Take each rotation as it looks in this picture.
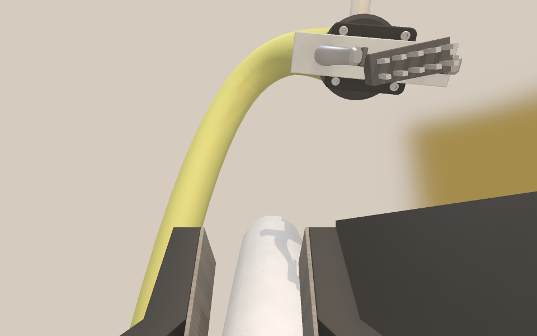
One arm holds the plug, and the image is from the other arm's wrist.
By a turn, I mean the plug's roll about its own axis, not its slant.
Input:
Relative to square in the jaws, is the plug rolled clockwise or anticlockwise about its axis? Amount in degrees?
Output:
Anticlockwise, 17°
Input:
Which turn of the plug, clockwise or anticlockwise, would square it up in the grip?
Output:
Clockwise
